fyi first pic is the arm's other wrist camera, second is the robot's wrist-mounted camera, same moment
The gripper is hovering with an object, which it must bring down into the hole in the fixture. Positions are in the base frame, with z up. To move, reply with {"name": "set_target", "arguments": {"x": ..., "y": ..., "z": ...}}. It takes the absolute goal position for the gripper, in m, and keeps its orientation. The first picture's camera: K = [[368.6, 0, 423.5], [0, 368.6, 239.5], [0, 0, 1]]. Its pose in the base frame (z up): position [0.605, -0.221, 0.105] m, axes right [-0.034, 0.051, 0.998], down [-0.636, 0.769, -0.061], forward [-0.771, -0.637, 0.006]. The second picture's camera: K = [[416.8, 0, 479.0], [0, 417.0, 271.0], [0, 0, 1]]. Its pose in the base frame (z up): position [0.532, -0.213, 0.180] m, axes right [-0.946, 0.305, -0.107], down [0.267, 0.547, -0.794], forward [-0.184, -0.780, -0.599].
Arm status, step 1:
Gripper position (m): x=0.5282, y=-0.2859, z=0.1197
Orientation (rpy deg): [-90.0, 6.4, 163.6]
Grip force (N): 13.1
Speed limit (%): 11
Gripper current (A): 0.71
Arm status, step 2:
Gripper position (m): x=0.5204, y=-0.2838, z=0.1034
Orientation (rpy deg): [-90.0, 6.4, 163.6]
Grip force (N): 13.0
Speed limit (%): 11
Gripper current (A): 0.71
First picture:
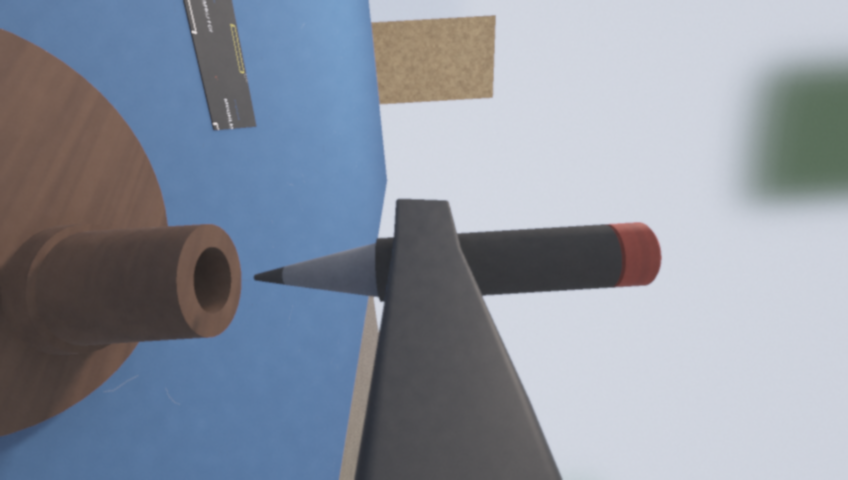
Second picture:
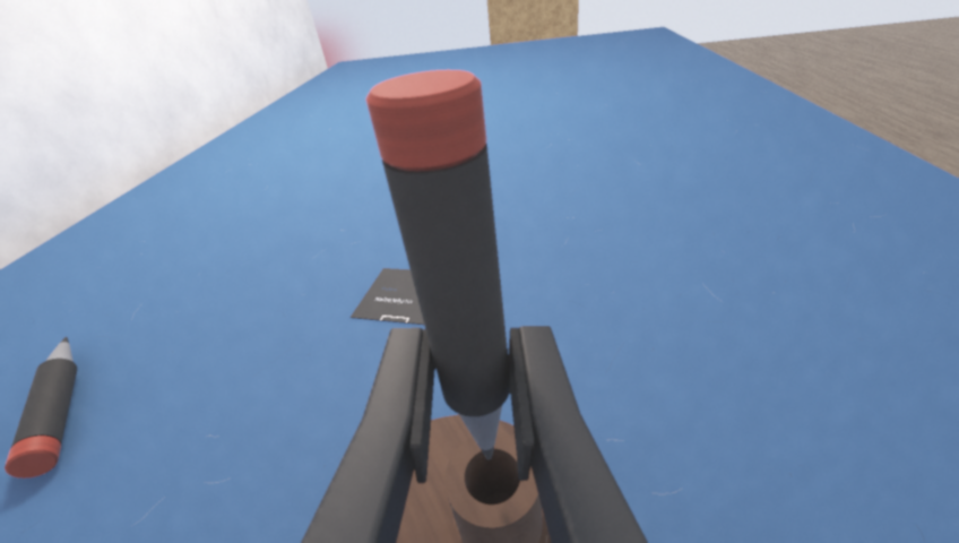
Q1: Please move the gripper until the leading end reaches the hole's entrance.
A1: {"name": "set_target", "arguments": {"x": 0.5204, "y": -0.2839, "z": 0.0920}}
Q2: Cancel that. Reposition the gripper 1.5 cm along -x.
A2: {"name": "set_target", "arguments": {"x": 0.5054, "y": -0.2838, "z": 0.1034}}
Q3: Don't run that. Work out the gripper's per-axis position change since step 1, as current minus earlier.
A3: x=-0.0078, y=0.0021, z=-0.0163
